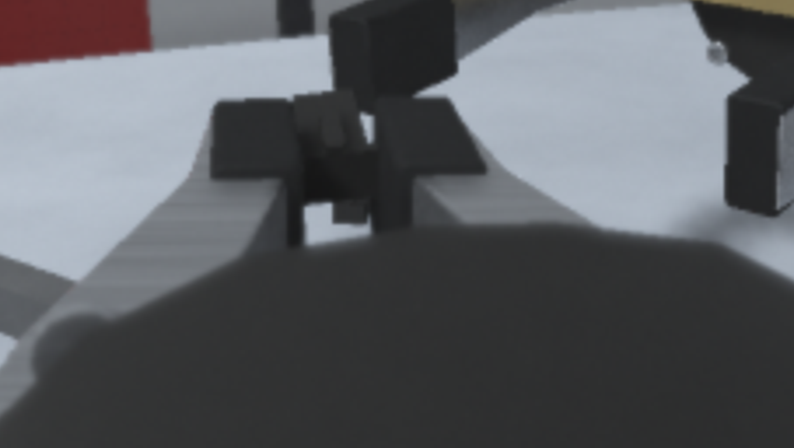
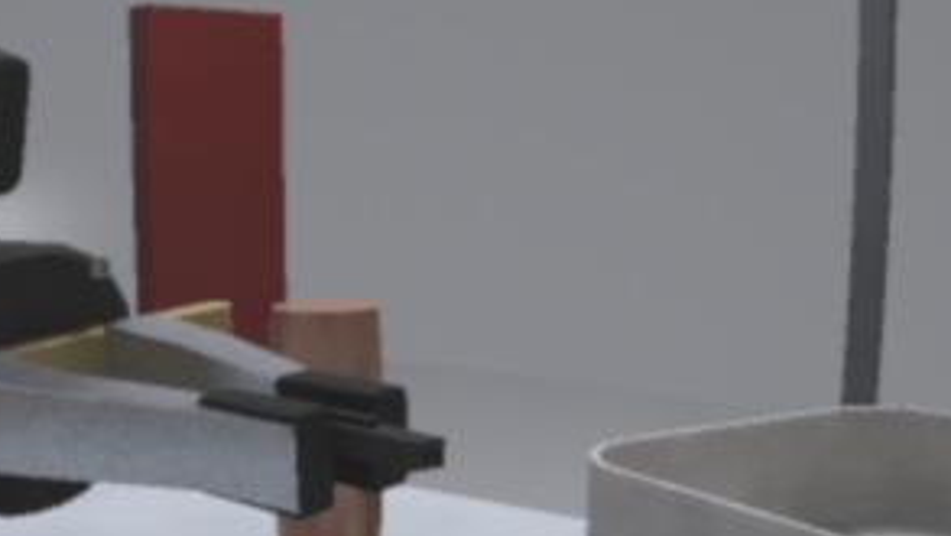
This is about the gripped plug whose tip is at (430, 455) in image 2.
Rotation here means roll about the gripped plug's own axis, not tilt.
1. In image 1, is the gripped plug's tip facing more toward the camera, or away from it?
Away

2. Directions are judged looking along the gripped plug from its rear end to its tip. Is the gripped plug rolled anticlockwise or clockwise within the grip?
Anticlockwise

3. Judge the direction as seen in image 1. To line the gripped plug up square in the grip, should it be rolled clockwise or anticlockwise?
Clockwise
